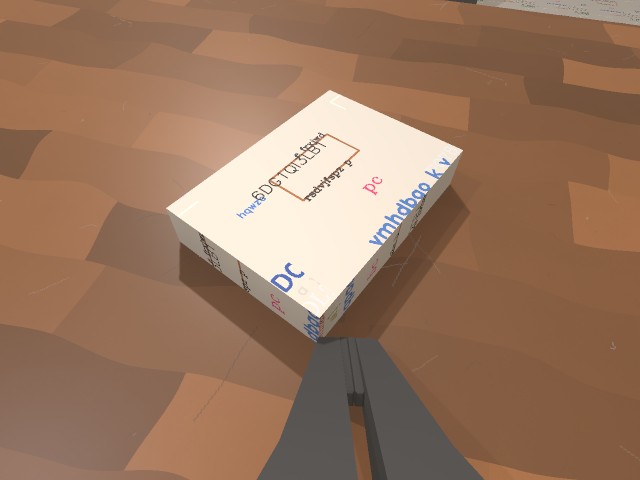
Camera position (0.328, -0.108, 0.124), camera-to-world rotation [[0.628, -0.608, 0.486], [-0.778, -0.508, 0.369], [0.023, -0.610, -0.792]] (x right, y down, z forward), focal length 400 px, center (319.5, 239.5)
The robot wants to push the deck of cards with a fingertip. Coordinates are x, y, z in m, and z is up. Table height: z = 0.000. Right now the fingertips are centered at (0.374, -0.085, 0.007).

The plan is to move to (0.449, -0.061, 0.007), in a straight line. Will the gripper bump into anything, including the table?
Yes

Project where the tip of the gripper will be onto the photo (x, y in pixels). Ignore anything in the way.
(406, 178)
